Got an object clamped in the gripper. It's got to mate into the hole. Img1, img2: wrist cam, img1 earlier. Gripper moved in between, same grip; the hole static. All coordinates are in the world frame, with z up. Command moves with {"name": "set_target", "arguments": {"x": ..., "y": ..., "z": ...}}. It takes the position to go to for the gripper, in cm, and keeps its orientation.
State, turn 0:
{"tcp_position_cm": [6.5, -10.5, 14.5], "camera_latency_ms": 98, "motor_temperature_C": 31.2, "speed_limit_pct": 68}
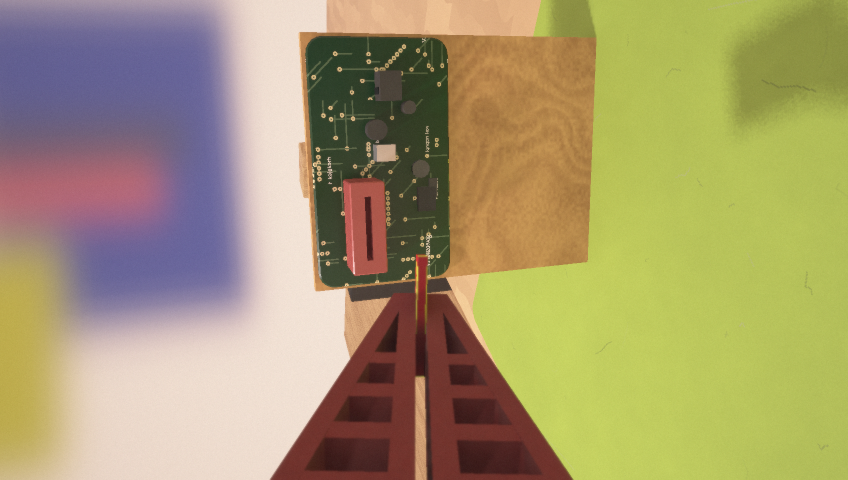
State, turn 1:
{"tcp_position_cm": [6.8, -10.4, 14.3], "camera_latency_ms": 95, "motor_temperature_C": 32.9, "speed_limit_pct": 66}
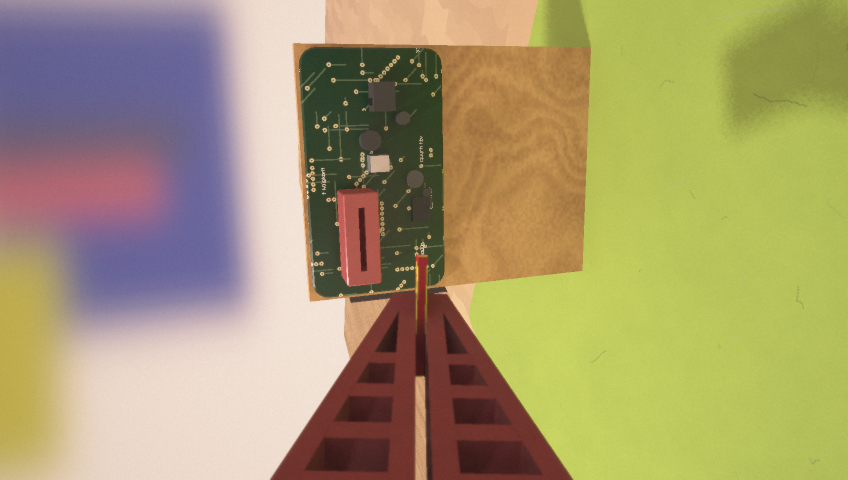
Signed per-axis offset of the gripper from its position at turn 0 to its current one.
[0.3, 0.1, -0.2]
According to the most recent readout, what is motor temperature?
32.9 C
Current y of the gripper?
-10.4 cm
